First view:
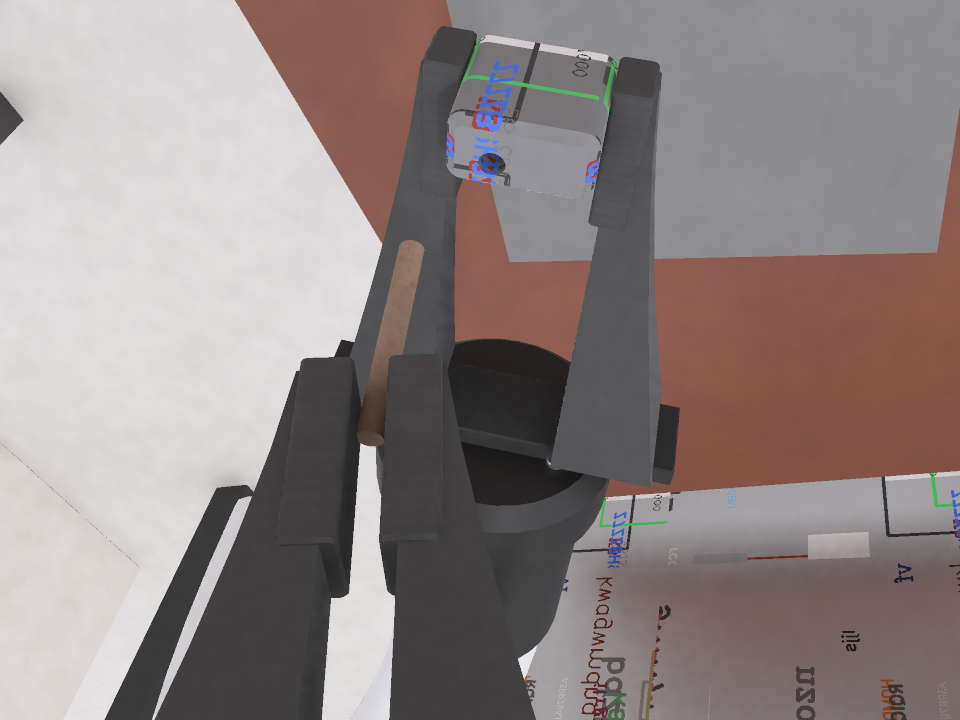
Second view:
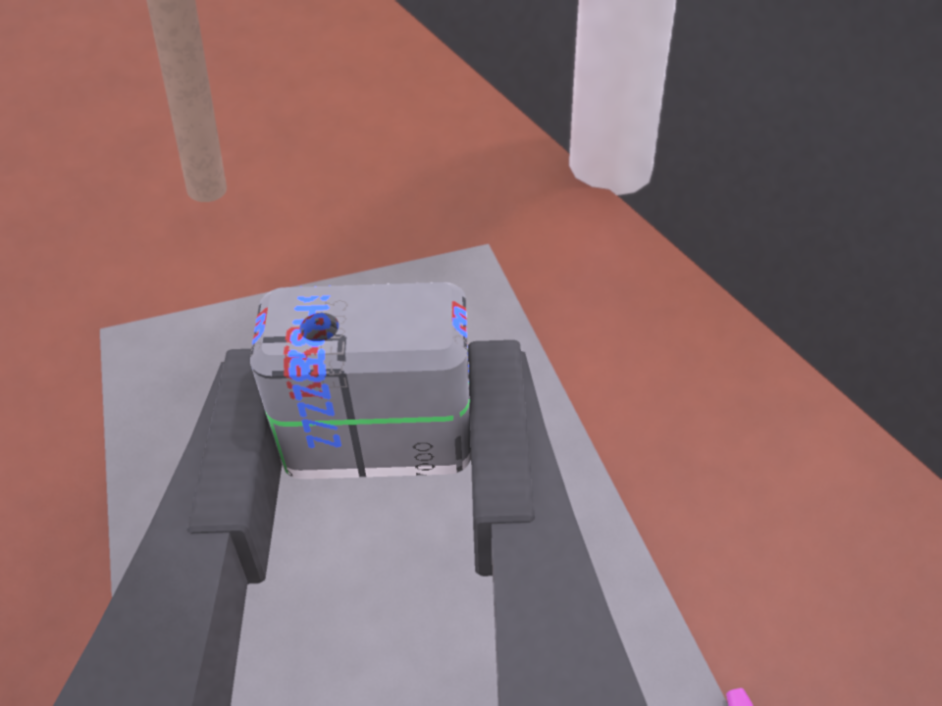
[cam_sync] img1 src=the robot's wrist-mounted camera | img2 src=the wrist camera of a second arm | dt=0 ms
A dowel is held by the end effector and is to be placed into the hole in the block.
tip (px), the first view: (411, 248)
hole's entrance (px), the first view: (491, 164)
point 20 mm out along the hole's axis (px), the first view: (467, 242)
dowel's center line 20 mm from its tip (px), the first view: (390, 344)
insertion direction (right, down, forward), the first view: [0.21, -0.77, 0.61]
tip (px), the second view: (206, 189)
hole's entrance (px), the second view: (319, 326)
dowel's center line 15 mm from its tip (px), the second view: (183, 67)
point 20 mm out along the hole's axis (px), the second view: (292, 204)
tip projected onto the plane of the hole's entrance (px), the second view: (250, 332)
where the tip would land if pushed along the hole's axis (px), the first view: (444, 158)
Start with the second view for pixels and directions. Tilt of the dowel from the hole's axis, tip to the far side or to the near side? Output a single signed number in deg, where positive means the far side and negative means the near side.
3
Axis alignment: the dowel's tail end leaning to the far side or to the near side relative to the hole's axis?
near side
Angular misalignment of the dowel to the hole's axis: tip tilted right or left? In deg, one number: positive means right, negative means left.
-5
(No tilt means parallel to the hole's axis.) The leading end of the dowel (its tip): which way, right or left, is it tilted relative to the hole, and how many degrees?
Left, 5°
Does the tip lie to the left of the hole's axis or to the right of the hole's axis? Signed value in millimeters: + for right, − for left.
-8.4
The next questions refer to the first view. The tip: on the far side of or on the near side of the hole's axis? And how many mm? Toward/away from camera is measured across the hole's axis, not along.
2.4 mm to the far side
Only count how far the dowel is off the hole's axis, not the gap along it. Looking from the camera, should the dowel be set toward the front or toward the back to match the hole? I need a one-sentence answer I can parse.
It should be set toward the front.
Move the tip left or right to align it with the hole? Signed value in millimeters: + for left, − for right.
-8.3
